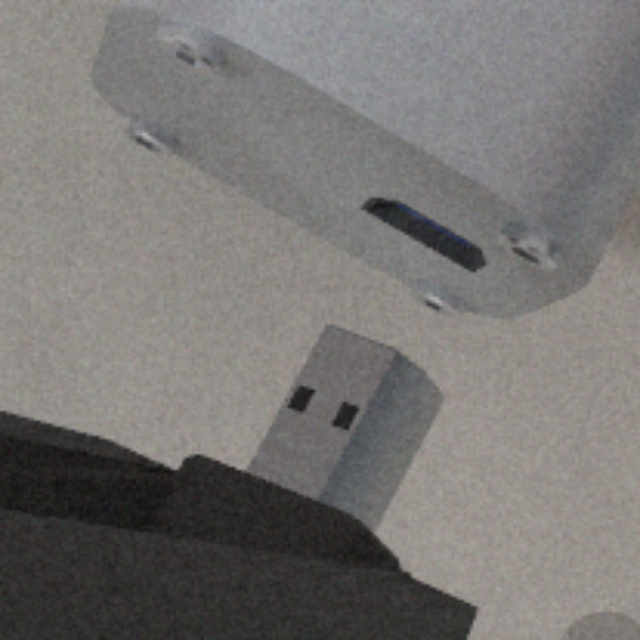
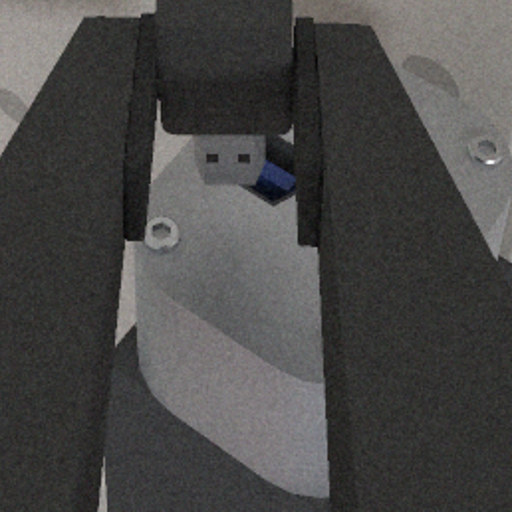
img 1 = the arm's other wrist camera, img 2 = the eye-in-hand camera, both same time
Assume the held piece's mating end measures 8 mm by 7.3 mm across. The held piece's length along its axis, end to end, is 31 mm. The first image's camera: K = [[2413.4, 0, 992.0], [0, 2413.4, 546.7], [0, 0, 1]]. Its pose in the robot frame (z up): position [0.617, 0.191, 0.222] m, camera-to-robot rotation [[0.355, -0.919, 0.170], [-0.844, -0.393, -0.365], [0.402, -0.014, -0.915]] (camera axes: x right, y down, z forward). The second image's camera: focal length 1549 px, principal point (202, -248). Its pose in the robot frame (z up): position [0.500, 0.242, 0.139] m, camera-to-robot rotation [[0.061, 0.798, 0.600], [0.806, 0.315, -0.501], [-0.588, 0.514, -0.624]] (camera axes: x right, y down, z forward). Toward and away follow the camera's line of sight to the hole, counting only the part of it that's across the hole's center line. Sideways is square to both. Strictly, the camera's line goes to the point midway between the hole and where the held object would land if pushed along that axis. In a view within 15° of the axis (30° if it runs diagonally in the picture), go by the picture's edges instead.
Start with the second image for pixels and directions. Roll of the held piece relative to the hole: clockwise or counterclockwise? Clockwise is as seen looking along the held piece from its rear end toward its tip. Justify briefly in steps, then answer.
Across its tip, its midline runs from (194, 157) to (265, 157)
Matched to the hole, that would run from (201, 140) to (259, 175)
So it's rolled about 34° counterclockwise
Answer: counterclockwise
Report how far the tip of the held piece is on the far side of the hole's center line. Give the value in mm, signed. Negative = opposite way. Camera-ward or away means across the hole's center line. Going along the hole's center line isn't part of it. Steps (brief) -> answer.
The second image: tip at (230, 157), hole at (271, 167)
The first image: tip at (380, 356), hole at (427, 232)
Let g be the gap along the axis, d the offset away from the second image's camera, and s the offset to the right in the second image
s ≈ -4.9 mm
In the second image it looks 0.8 mm out along the axis: 0.58 g + 0.82 d + 0.02 s = 0.8
In the first image it looks 9.2 mm out along the axis: 0.98 g + 0.19 d + 0.09 s = 9.2
Solving: g = 11.2 mm, d = -6.8 mm
Answer: -6.8
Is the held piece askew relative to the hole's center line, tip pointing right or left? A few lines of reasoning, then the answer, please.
Tip at (230, 157)
20 mm back along its center line: (225, 53)
If it were straight, that would be at (233, 43)
The difference has a component of 7.2 px left
At about 9.52 px/mm, that's 7.2 / 9.52 = 0.8 mm
Its rear end leans asin(0.8 / 20) = 2° that way, so its tip points right
Answer: right
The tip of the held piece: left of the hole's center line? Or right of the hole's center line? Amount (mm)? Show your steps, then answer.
Tip at (230, 157), hole at (271, 167)
Gap along the axis ≈ 11.1 mm
Pushed straight in, it lands at (228, 213)
Its miss has a component of 40.6 px left
Scale that way ≈ 8.35 px/mm
Offset = 40.6 / 8.35 = 4.9 mm
Answer: left, 4.9 mm
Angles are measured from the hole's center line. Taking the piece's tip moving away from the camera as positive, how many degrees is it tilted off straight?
4°
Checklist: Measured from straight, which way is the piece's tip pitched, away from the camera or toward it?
The tip is pitched 4° away from the camera.
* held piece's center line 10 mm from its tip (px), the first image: (313, 482)
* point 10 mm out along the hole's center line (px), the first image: (363, 350)
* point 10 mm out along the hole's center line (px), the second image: (274, 117)
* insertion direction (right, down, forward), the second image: [-0.01, 0.77, 0.64]
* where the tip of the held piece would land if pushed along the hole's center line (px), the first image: (455, 219)
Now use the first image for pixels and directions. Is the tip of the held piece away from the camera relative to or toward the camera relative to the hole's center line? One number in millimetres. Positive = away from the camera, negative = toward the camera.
-8.3
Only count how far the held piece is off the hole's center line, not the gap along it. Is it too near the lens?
Yes
